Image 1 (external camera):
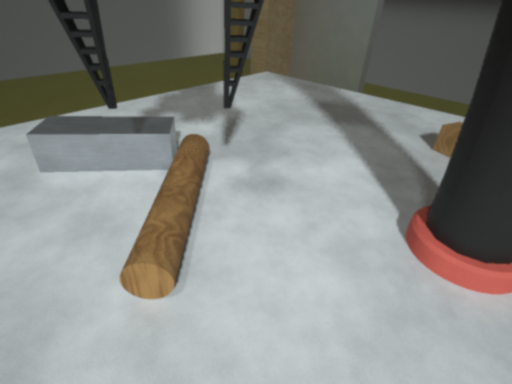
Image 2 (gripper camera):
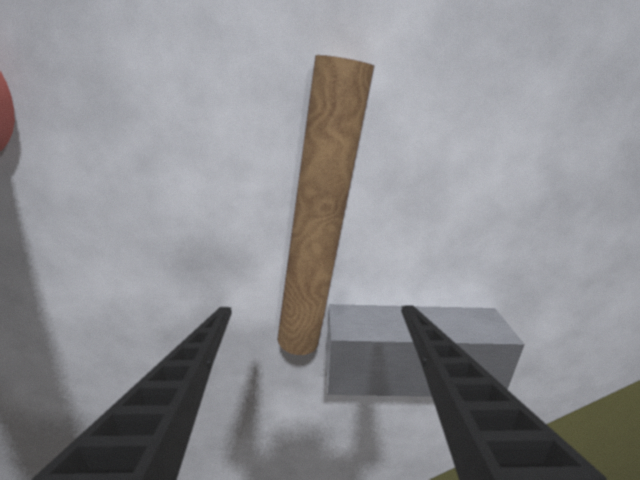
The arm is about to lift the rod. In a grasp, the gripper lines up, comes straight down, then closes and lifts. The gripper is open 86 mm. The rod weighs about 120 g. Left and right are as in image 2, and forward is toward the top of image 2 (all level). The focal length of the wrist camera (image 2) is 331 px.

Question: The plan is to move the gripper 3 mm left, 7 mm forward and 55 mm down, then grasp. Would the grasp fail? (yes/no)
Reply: yes

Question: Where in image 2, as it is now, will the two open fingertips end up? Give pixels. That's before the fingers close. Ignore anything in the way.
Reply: (245, 249) and (378, 248)

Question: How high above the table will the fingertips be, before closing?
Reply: 39 mm
